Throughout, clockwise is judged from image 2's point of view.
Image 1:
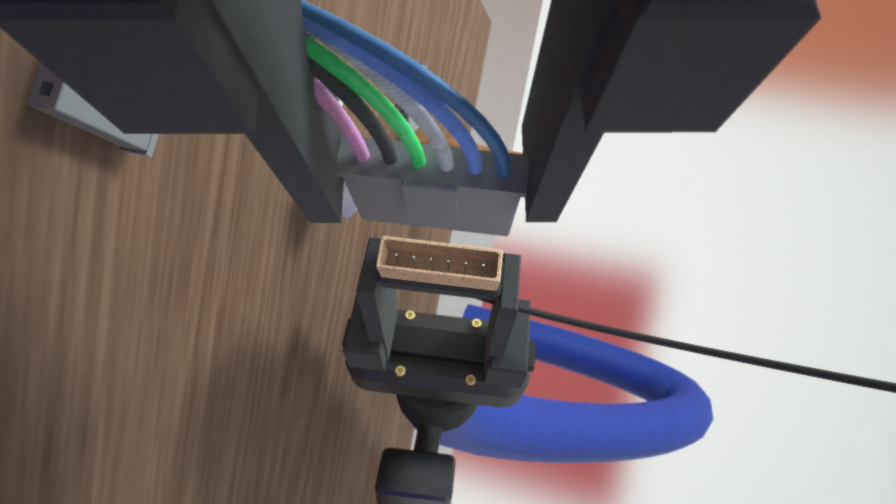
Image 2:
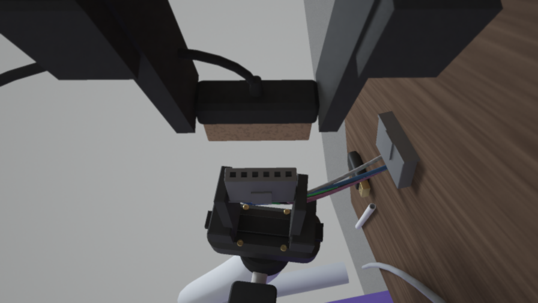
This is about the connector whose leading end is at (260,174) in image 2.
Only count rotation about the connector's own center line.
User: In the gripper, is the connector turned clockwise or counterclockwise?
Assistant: Counterclockwise
